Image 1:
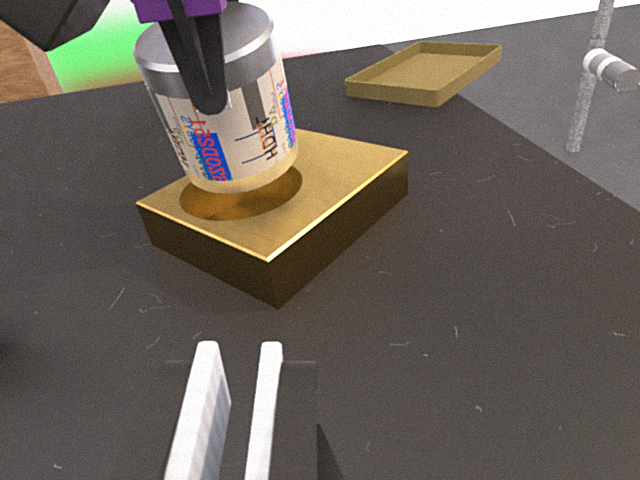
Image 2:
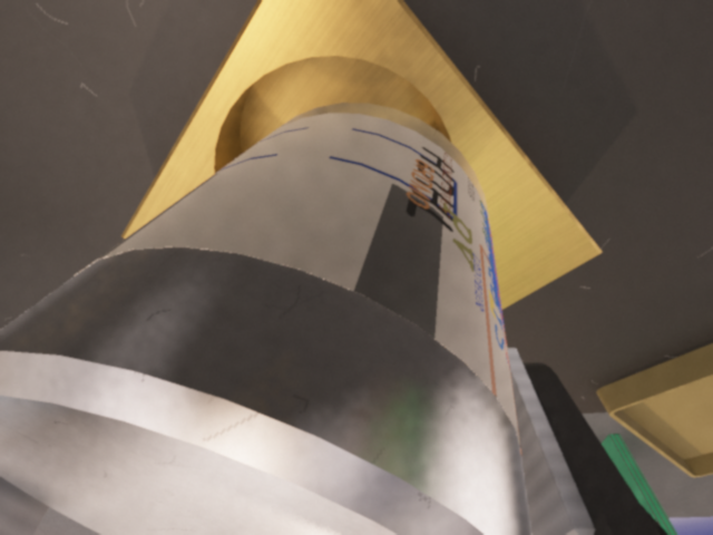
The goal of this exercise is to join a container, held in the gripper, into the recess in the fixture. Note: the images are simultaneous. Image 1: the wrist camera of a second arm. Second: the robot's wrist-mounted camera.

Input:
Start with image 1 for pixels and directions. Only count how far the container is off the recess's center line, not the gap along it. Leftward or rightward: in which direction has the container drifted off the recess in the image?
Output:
Rightward

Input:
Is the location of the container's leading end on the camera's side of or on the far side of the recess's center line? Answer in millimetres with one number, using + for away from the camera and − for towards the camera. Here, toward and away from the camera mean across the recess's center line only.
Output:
6.6

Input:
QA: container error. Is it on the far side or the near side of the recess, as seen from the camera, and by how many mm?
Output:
Far side, 6.6 mm

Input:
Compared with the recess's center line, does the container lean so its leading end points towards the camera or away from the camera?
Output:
away
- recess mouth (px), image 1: [241, 187]
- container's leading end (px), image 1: [242, 156]
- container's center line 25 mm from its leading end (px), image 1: [230, 118]
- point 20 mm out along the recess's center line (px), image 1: [233, 154]
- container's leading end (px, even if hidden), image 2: [360, 229]
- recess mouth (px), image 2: [335, 192]
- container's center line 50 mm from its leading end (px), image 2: [292, 390]
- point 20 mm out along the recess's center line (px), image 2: [332, 230]
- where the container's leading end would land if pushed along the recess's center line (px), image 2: [359, 201]
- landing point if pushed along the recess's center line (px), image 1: [247, 180]
